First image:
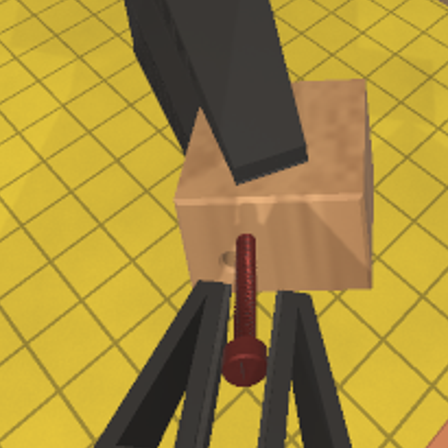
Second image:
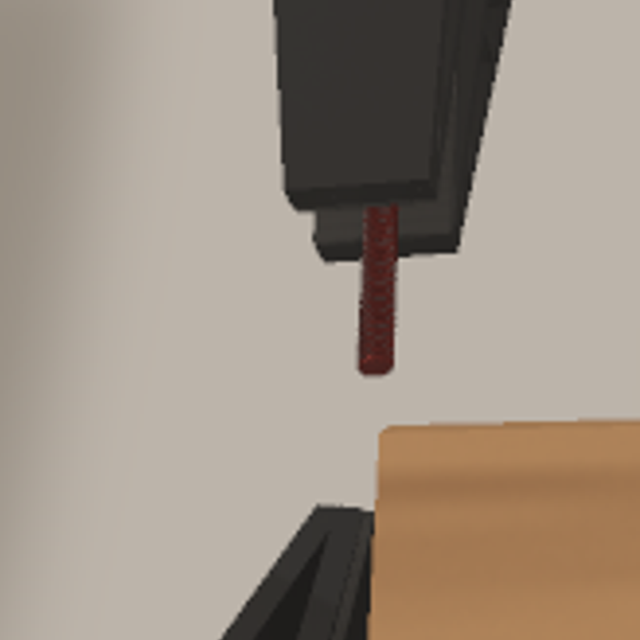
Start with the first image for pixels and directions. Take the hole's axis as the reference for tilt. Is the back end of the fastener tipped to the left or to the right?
right

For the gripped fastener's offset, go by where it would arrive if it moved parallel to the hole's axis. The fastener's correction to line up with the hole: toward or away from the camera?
Away

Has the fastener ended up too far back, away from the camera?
No

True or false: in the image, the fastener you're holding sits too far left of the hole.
False

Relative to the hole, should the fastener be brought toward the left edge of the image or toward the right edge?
It should be brought toward the left edge.

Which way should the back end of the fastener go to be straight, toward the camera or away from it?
Away from the camera, by 2.9°.

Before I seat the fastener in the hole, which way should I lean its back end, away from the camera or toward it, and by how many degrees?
Away from the camera, by 2.9 degrees.
